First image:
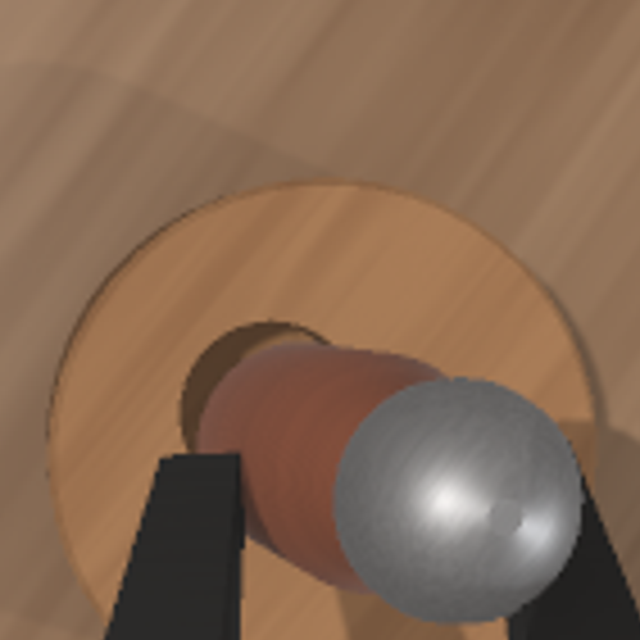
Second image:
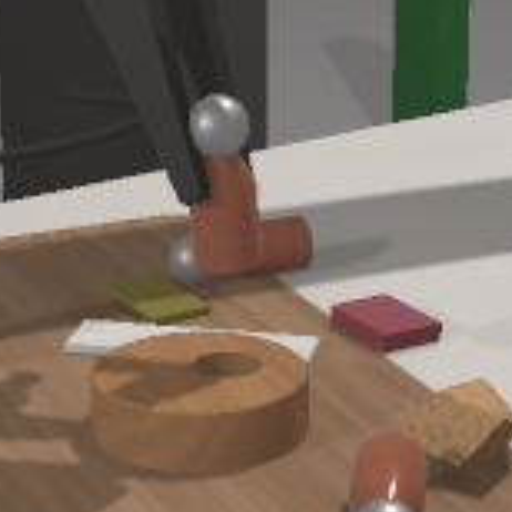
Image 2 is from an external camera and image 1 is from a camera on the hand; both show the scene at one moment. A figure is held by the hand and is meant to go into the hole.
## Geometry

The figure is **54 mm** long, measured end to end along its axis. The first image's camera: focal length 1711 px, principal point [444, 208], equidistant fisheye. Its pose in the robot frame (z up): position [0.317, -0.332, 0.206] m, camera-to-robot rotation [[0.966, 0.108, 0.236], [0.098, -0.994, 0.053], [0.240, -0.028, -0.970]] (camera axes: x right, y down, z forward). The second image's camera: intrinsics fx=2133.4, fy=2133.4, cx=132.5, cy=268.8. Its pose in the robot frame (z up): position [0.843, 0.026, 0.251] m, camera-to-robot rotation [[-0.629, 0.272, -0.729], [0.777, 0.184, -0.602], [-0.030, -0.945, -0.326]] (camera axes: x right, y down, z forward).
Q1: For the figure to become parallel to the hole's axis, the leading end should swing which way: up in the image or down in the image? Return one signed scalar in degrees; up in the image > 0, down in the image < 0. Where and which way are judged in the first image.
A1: +1

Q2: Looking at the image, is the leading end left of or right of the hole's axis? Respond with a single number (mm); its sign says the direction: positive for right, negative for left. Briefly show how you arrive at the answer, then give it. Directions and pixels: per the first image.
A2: Leading end at [298, 446], hole at [271, 413]
Gap along the axis ≈ 33.8 mm
Pushed straight in, it lands at [253, 415]
Its miss has a component of 17.6 px left
Scale that way ≈ 8.31 px/mm
Offset = 17.6 / 8.31 = 2.1 mm
=> -2.1

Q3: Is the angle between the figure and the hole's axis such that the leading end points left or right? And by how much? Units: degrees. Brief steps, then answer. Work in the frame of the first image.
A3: Leading end at [298, 446]
50 mm back along its center line: [486, 510]
If it were straight, that would be at [408, 521]
The difference has a component of 79.5 px right
At about 13.55 px/mm, that's 79.5 / 13.55 = 5.9 mm
Its rear end leans asin(5.9 / 50) = 7° that way, so its leading end points left
=> 7° left
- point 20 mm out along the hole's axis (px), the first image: [297, 429]
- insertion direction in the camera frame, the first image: [-0.24, 0.03, 0.97]
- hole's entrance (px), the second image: [226, 364]
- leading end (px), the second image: [227, 260]
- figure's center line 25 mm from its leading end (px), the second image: [222, 185]
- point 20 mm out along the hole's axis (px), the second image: [225, 304]
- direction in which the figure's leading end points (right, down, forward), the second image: [0.08, 0.90, 0.42]
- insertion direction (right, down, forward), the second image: [0.03, 0.94, 0.33]
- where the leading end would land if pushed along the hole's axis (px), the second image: [229, 362]
